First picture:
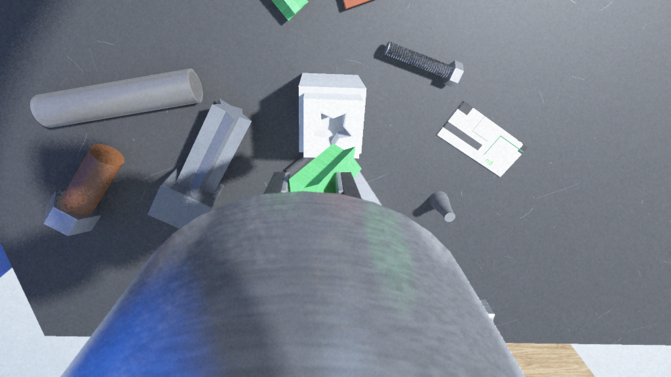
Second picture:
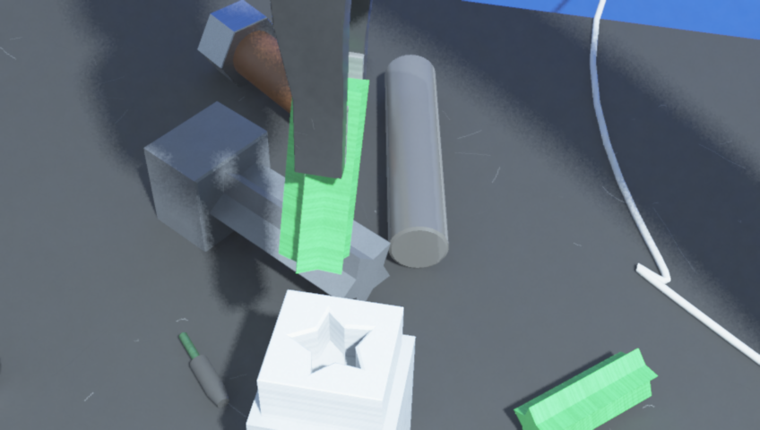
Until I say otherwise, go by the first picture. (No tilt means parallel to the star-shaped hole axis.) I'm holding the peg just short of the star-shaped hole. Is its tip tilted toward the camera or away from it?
Away from the camera.
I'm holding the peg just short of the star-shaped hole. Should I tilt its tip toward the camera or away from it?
Toward the camera.
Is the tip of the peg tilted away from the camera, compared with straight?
Yes
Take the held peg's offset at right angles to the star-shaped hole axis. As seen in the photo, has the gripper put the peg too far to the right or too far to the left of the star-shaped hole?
It has put it too far to the right.
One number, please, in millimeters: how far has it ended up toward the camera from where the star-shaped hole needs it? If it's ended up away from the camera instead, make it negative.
-4 mm
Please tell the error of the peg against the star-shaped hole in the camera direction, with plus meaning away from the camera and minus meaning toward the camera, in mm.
+4 mm
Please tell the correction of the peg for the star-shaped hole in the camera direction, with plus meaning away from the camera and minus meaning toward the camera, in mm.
-4 mm
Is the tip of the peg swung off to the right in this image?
Yes.
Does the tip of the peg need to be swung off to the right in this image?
No.
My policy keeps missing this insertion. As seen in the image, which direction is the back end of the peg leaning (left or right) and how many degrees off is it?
Left, 21 degrees
